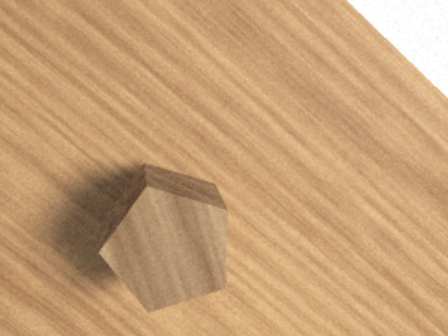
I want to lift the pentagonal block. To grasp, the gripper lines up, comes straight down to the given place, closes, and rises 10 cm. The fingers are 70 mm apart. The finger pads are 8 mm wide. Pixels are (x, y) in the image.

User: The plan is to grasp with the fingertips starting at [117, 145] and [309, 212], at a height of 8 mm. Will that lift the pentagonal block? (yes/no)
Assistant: no
